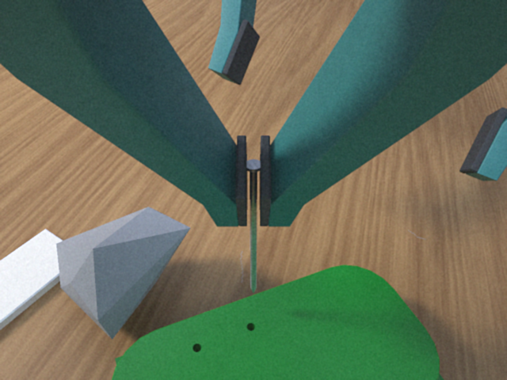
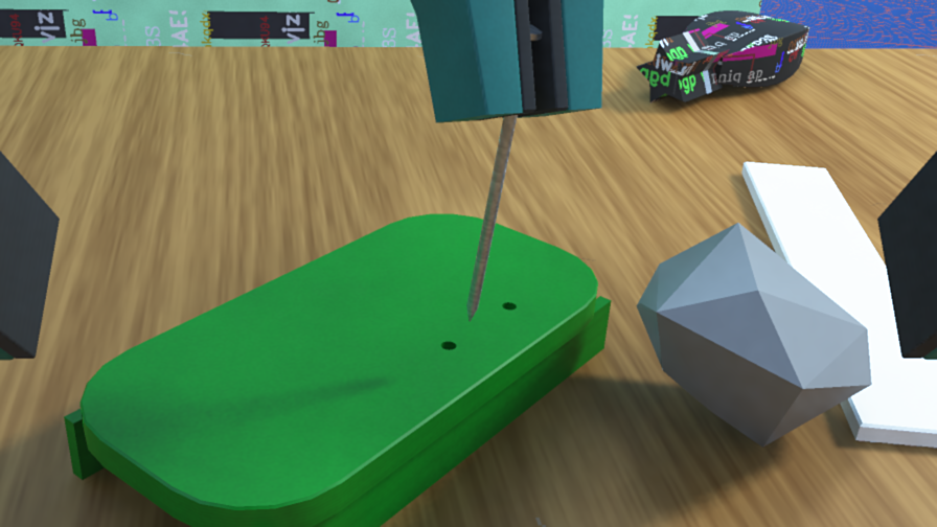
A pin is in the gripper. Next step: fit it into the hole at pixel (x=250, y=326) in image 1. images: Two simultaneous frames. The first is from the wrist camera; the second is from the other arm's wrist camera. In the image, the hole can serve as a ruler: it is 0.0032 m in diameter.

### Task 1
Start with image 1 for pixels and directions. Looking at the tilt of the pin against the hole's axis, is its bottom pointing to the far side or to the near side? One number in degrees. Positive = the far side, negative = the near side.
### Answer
-5
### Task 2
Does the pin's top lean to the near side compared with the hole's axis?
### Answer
no
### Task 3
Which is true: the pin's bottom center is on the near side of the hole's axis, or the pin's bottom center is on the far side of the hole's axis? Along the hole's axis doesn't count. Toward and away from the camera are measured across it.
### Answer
far side
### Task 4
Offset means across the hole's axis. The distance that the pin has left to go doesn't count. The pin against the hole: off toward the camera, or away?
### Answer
away
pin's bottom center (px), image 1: [253, 292]
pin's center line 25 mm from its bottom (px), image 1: [253, 245]
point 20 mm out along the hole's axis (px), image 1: [254, 298]
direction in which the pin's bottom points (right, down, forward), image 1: [0.00, 0.79, 0.62]
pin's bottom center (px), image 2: [469, 320]
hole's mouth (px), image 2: [448, 345]
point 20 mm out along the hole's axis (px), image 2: [454, 258]
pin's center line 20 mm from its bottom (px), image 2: [487, 230]
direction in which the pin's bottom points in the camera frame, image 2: [-0.16, 0.84, 0.51]
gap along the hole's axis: 11 mm
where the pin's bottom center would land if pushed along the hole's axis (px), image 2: [466, 366]
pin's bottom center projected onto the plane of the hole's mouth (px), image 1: [251, 307]
